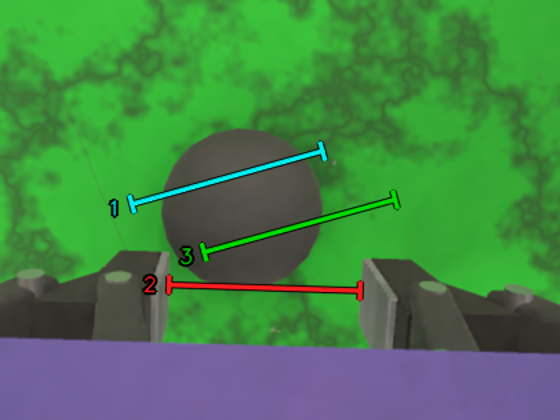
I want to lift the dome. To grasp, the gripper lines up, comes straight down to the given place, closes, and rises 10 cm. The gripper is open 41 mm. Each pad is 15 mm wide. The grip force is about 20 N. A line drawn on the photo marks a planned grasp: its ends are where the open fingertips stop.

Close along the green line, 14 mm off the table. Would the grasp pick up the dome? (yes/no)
no
